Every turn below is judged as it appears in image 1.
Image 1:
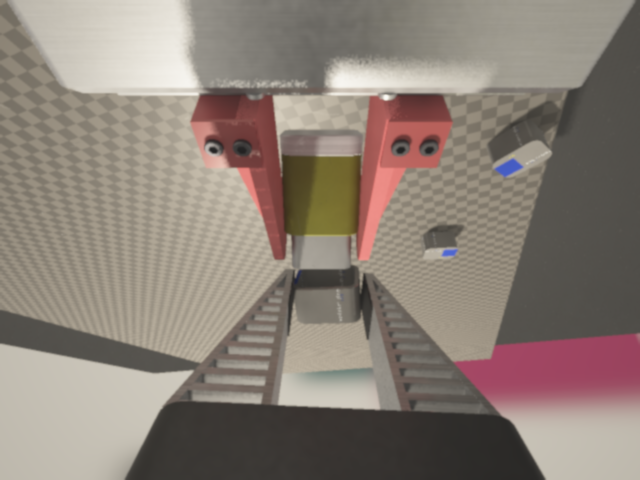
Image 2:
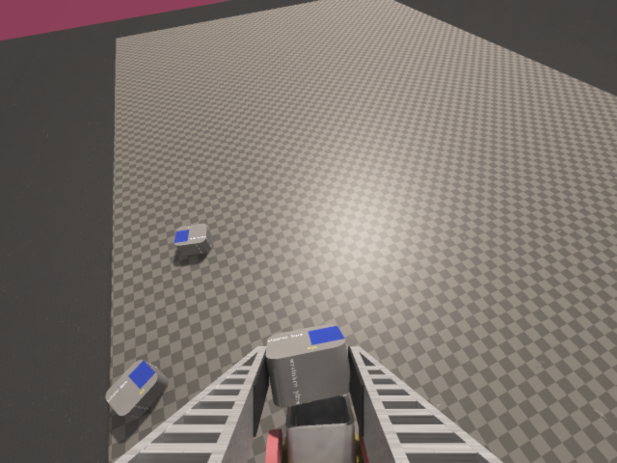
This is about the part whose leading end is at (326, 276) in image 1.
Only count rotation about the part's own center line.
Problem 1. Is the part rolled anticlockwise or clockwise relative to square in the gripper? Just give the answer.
Clockwise
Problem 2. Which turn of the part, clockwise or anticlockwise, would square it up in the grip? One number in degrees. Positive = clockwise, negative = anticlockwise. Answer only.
-6
